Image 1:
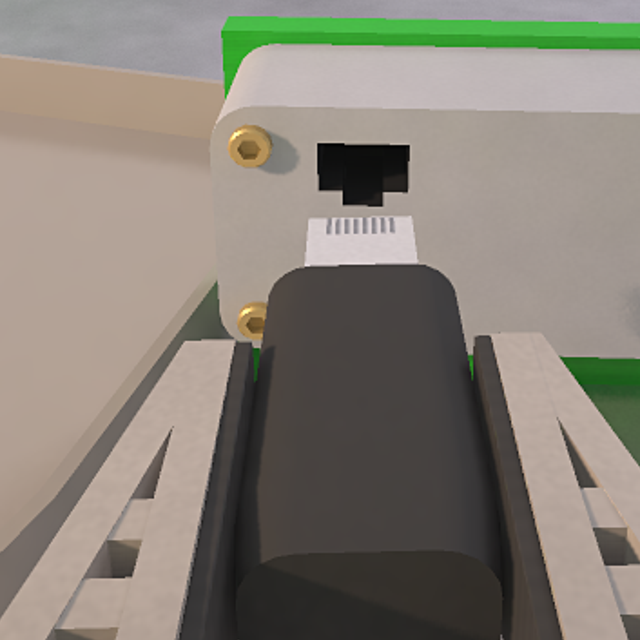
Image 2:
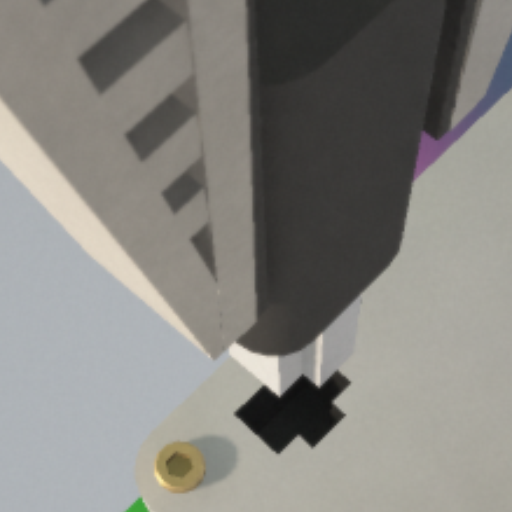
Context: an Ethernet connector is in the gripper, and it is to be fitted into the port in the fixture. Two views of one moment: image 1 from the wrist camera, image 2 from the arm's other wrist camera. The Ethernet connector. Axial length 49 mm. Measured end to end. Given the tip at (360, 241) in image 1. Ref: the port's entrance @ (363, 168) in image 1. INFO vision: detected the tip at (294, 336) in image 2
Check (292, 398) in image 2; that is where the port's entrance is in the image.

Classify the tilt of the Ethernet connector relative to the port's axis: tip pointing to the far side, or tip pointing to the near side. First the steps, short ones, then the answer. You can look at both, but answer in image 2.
Tip at (294, 336)
30 mm back along its center line: (295, 154)
If it were straight, that would be at (296, 174)
The difference has a component of 20.6 px to the far side
At about 12.41 px/mm, that's 20.6 / 12.41 = 1.7 mm
Its tail end leans asin(1.7 / 30) = 3° that way, so its tip points to the near side
So: near side
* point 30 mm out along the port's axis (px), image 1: (356, 304)
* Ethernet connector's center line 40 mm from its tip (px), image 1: (367, 516)
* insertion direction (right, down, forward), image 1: [0.03, -0.39, 0.92]
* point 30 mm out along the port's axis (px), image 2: (293, 284)
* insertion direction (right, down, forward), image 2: [0.00, 0.26, 0.97]
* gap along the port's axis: 18.1 mm
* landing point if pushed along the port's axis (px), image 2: (294, 397)
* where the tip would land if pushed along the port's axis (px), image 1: (364, 168)
